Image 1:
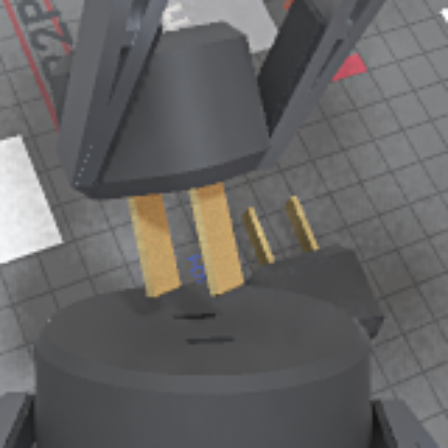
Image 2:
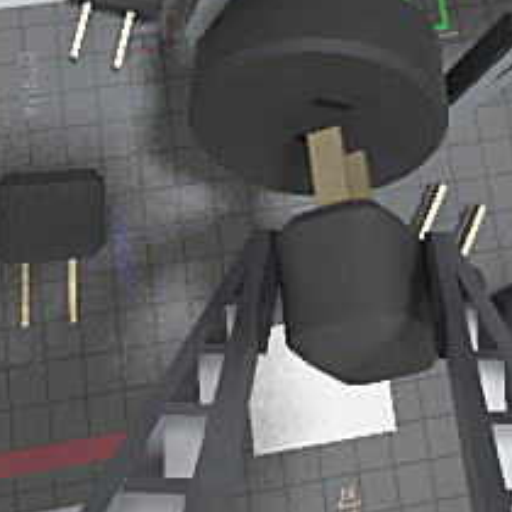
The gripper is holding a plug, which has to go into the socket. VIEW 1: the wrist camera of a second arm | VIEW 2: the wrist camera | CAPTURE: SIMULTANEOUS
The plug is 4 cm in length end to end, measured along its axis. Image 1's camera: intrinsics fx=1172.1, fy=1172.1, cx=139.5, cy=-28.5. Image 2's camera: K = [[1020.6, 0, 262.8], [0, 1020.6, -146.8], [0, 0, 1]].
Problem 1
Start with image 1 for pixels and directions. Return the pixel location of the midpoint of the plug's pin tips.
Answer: (195, 292)
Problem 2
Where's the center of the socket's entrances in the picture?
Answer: (202, 328)
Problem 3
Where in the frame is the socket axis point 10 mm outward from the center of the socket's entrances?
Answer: (202, 264)
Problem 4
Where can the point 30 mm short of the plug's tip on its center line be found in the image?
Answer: (155, 99)
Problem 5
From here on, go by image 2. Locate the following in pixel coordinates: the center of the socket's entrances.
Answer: (321, 123)
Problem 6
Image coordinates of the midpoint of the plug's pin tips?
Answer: (336, 142)
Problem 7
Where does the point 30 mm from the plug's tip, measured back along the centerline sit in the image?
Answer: (362, 304)
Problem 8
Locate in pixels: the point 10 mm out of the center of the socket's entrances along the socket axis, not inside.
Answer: (321, 167)
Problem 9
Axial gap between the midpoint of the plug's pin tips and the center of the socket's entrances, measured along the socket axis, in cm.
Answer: 0.67 cm
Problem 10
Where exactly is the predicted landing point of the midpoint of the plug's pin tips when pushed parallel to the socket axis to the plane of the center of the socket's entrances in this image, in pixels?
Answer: (336, 113)
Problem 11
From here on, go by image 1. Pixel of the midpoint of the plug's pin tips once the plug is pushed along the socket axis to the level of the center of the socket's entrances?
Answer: (196, 336)
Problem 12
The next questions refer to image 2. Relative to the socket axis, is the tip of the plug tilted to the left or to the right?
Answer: Left
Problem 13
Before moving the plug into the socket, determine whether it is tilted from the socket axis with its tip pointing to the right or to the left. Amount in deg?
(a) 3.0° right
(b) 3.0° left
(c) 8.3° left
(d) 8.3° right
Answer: c
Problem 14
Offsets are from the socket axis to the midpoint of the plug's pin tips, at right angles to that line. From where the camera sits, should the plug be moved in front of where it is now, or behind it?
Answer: behind
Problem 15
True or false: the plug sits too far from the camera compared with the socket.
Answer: False
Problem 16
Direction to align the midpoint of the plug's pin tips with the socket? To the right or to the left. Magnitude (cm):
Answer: Left, 0.29 cm
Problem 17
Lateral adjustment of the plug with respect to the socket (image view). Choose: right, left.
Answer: Left
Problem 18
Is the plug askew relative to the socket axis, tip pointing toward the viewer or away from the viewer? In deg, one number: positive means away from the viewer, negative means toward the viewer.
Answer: -8.8
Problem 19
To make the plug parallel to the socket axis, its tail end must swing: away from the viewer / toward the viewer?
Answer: Toward
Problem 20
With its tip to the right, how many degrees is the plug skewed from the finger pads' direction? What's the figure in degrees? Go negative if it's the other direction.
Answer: -8.2
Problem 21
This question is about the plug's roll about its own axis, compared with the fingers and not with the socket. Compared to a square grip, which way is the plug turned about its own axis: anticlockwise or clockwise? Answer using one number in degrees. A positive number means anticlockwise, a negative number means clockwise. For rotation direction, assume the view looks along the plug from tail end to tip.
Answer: 20.3
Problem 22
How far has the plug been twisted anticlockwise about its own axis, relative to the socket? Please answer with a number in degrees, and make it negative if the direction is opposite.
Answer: 40.9
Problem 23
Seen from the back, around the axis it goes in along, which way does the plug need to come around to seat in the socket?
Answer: Clockwise
